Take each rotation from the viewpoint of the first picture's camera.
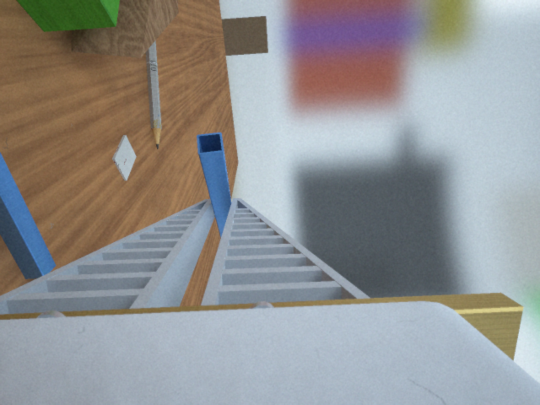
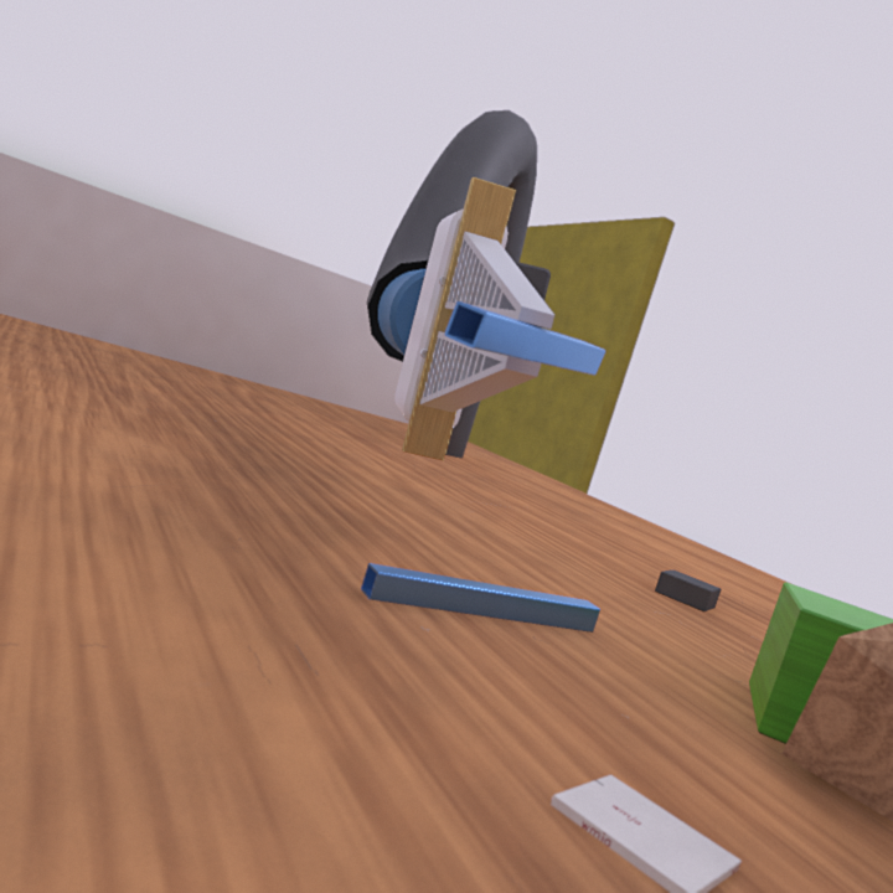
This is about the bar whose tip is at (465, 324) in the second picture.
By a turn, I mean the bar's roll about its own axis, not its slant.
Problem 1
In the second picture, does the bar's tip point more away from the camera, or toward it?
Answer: toward
